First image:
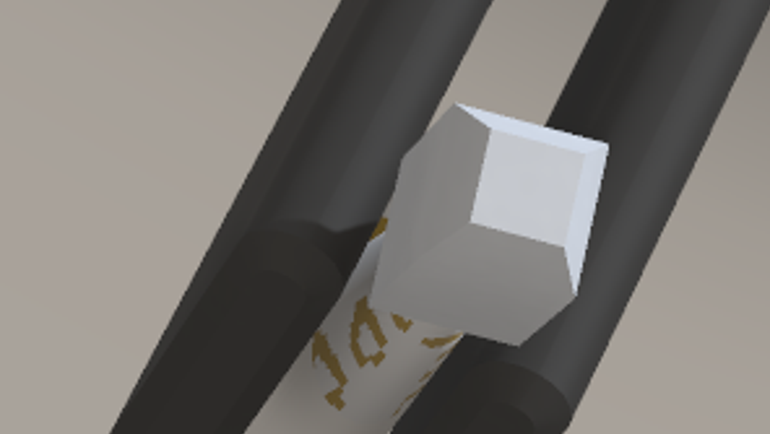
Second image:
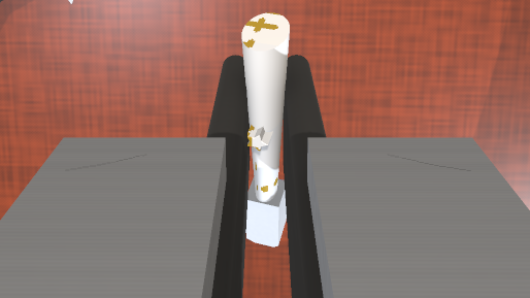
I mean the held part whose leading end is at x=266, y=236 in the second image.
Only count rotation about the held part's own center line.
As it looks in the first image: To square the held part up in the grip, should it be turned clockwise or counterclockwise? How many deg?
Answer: 16° clockwise
